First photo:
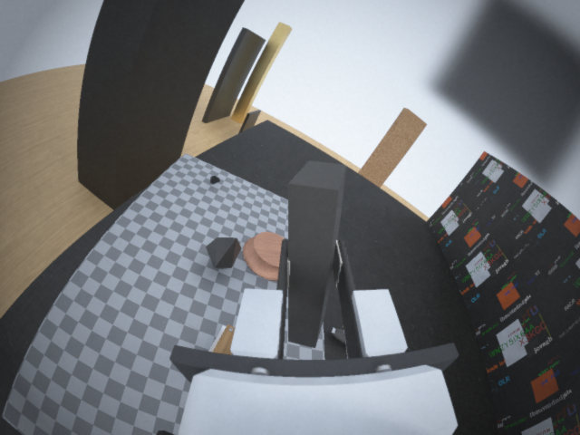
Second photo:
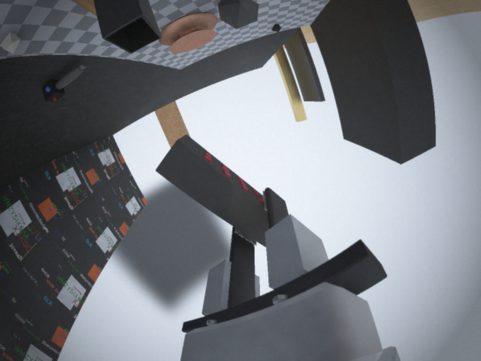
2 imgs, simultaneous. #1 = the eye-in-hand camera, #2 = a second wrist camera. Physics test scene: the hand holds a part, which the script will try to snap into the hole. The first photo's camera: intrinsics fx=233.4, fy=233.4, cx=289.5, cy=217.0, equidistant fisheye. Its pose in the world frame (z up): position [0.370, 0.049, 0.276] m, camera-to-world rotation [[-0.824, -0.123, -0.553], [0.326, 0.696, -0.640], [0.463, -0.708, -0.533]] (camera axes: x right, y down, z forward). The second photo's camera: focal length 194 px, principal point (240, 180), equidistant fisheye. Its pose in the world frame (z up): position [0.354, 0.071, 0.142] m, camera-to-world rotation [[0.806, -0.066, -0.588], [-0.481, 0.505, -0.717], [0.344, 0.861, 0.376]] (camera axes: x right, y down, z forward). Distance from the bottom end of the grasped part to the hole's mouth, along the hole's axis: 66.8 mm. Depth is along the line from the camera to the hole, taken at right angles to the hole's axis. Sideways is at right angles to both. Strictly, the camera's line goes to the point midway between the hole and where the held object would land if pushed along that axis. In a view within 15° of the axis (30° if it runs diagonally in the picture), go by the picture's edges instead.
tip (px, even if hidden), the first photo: (307, 326)
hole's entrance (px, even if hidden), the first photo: (265, 351)
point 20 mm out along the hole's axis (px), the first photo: (274, 344)
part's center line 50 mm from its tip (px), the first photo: (313, 274)
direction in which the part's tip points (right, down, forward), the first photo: [0.00, 0.87, 0.50]
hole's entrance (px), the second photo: (135, 37)
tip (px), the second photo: (172, 149)
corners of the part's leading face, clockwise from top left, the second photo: (176, 140), (185, 134), (168, 156), (155, 169)
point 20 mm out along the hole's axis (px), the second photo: (146, 67)
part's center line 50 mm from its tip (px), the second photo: (243, 204)
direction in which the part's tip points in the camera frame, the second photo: [-0.74, -0.59, -0.31]
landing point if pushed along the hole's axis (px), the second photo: (128, 39)
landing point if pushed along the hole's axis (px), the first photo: (268, 354)

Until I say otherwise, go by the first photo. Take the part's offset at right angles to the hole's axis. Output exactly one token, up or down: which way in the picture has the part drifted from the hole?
down

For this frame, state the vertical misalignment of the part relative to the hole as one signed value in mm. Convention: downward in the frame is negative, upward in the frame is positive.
-2.7 mm

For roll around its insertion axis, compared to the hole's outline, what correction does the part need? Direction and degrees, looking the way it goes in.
Counterclockwise 3.3°

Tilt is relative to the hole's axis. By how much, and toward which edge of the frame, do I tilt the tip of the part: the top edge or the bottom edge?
7.0° toward the top edge

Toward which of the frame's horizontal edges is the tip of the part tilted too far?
Toward the bottom edge

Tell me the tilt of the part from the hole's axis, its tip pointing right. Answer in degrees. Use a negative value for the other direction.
+27.1

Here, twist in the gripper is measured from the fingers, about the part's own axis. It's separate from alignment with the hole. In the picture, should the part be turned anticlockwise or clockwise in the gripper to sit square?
anticlockwise

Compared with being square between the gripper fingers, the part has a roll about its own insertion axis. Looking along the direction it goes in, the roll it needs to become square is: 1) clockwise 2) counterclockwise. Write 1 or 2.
2
